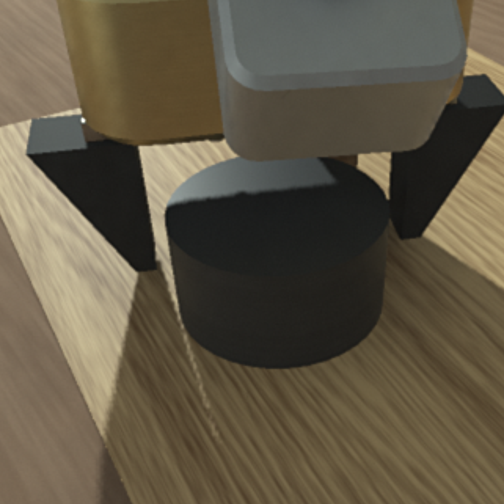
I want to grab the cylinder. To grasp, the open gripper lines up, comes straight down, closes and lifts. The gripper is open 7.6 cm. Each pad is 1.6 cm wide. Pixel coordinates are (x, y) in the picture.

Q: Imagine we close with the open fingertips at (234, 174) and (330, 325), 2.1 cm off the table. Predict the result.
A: It's held firmly, and lifts cleanly.
